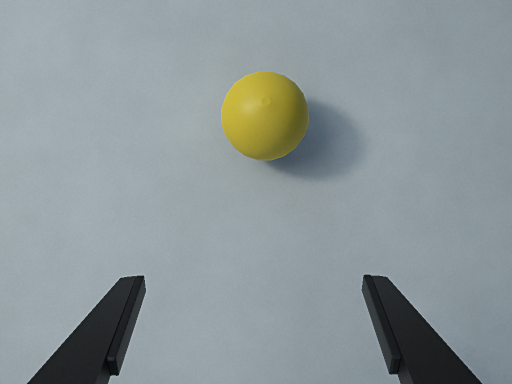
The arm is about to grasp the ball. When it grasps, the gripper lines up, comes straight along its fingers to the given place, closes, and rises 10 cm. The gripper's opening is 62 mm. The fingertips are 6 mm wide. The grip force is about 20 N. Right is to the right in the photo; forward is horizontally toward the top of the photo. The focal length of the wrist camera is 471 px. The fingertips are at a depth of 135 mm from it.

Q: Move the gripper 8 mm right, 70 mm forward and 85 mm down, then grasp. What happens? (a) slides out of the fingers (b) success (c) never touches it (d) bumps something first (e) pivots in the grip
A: a

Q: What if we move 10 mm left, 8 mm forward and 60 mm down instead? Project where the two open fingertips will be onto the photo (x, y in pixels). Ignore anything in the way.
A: (155, 258) and (304, 257)

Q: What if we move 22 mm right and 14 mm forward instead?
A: (223, 233) and (436, 233)

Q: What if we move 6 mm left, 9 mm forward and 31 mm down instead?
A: (149, 254) and (324, 253)

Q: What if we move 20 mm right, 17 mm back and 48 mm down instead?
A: (225, 324) and (387, 323)

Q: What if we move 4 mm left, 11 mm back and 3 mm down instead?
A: (133, 322) and (348, 321)

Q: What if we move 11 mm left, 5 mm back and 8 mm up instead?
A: (97, 302) and (329, 302)

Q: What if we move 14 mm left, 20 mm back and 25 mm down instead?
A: (117, 341) and (304, 340)
